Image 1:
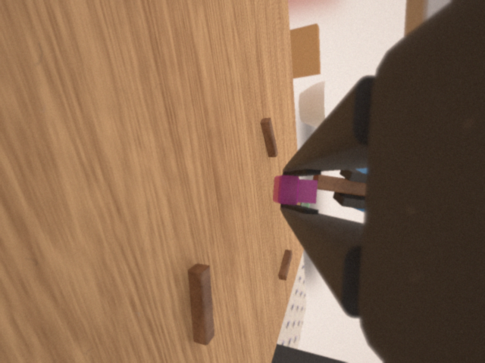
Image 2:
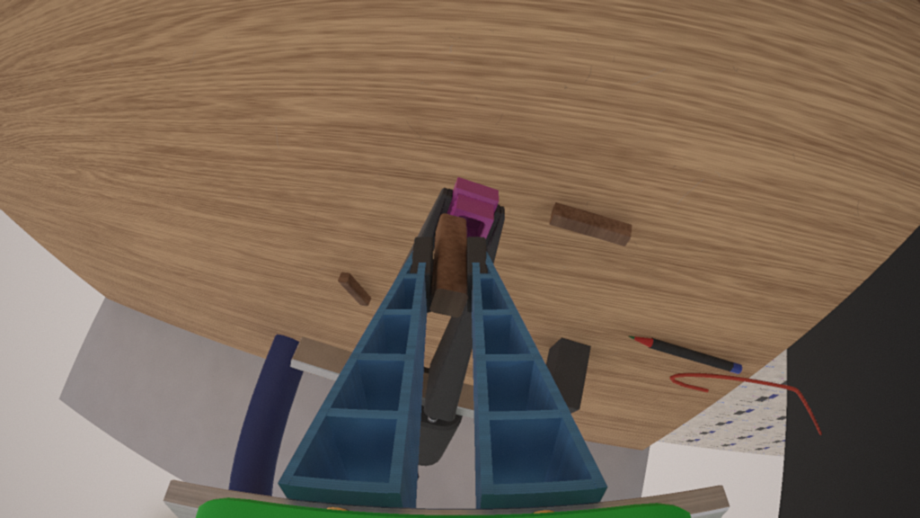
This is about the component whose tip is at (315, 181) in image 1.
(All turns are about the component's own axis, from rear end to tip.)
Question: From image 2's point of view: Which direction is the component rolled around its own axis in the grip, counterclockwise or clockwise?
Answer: clockwise
